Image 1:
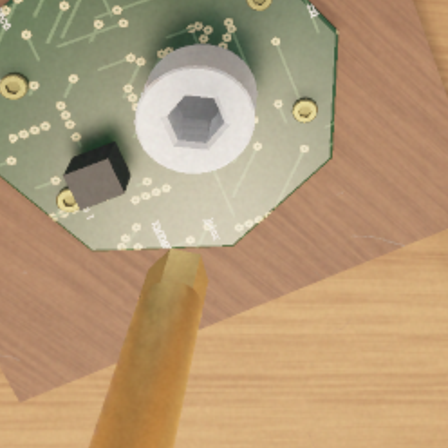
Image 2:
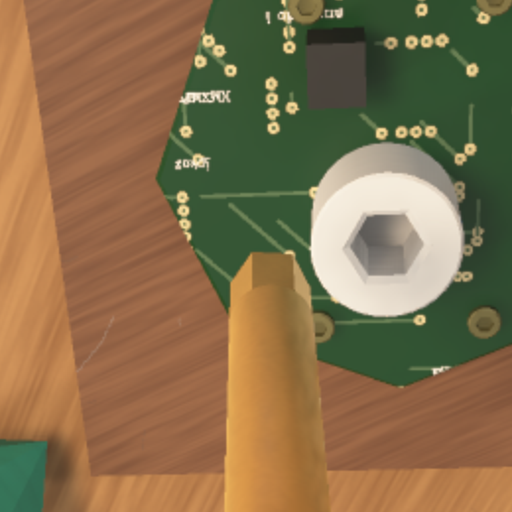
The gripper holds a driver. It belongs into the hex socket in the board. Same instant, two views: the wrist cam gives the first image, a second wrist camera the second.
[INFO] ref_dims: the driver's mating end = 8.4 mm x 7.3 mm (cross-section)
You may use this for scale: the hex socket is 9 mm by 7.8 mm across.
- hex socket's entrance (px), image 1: [195, 121]
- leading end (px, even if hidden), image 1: [179, 273]
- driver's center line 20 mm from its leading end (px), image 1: [157, 353]
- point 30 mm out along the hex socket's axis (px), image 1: [174, 210]
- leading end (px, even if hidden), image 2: [270, 283]
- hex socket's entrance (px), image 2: [387, 247]
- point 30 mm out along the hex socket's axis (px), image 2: [394, 361]
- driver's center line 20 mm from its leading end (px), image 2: [272, 369]
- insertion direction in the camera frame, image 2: [0.05, -0.54, 0.84]
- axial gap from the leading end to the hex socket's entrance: 21.7 mm
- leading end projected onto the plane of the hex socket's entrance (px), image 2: [278, 209]
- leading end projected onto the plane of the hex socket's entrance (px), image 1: [193, 201]

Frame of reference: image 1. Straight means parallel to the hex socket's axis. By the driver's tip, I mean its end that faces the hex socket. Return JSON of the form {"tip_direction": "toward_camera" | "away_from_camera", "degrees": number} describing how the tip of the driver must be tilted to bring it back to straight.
{"tip_direction": "toward_camera", "degrees": 2.7}

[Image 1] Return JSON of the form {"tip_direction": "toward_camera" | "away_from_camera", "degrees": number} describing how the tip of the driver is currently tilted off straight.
{"tip_direction": "away_from_camera", "degrees": 2.7}

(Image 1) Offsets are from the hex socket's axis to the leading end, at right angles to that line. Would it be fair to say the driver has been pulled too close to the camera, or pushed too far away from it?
pushed

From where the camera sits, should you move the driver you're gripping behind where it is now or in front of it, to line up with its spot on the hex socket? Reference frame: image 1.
In front

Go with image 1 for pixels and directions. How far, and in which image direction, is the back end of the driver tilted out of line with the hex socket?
1.8° to the left

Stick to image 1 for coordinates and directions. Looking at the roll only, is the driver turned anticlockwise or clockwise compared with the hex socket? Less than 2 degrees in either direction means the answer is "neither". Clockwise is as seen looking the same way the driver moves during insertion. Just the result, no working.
clockwise

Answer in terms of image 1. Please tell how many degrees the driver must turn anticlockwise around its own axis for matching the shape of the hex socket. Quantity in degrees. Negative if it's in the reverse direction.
6.5

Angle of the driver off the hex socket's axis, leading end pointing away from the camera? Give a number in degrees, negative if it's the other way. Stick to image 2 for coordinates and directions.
0.2
